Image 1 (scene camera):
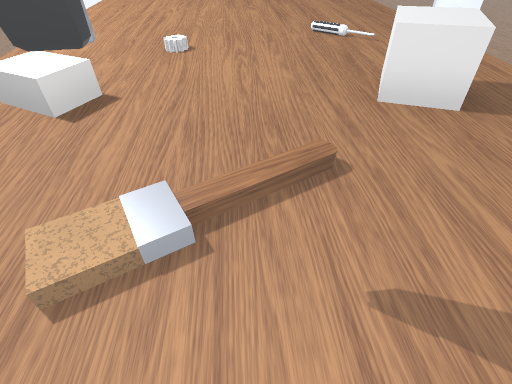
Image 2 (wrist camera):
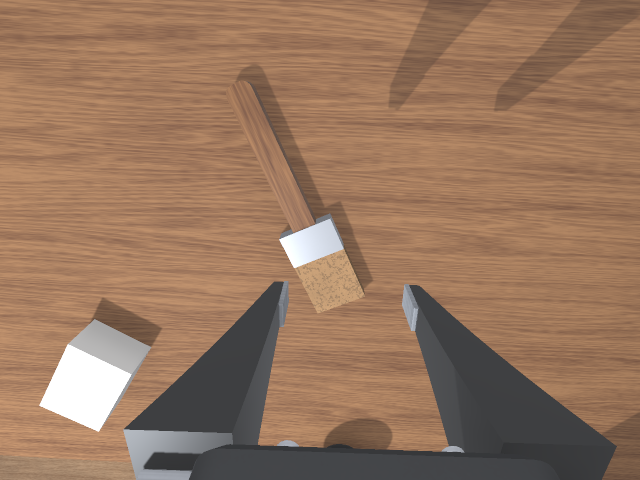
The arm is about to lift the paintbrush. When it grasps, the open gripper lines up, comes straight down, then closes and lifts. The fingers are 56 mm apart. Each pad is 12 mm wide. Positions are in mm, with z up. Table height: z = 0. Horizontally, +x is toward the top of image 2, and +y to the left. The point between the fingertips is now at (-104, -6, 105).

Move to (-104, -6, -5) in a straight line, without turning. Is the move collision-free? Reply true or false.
false
